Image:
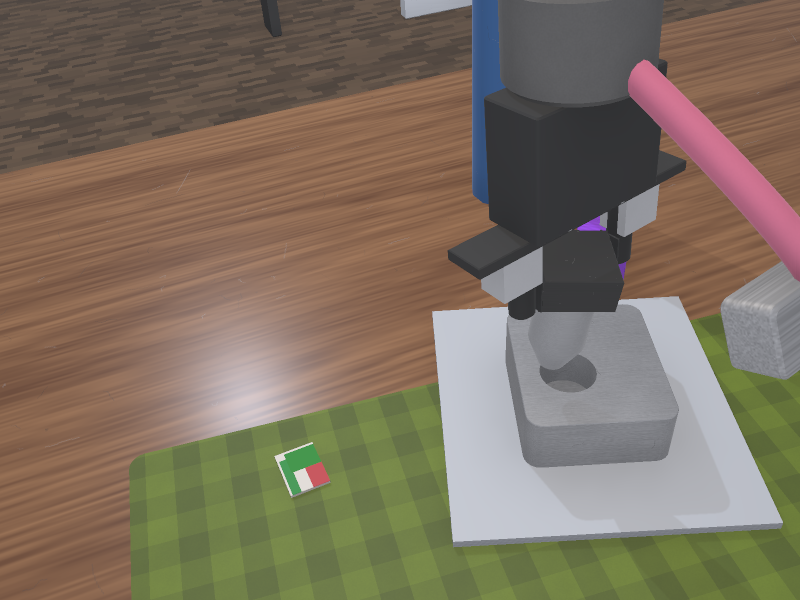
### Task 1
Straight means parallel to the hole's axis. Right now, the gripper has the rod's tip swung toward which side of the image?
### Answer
Left
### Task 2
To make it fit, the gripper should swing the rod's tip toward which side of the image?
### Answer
Right
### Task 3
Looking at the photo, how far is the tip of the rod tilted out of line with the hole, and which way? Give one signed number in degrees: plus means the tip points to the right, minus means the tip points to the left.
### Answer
-6°
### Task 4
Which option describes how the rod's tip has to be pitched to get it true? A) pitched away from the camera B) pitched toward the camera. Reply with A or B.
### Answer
B
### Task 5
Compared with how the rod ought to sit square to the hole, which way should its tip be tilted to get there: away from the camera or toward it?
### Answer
Toward it
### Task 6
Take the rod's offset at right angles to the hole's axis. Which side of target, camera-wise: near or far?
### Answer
Near.
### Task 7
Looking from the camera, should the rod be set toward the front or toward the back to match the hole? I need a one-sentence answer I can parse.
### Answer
It should be set toward the back.
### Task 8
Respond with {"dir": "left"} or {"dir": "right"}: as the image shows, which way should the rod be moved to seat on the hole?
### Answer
{"dir": "right"}
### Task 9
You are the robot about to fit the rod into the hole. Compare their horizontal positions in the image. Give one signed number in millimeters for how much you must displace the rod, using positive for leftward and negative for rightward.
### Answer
-10 mm
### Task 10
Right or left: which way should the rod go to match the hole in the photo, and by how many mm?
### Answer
Right, 10 mm
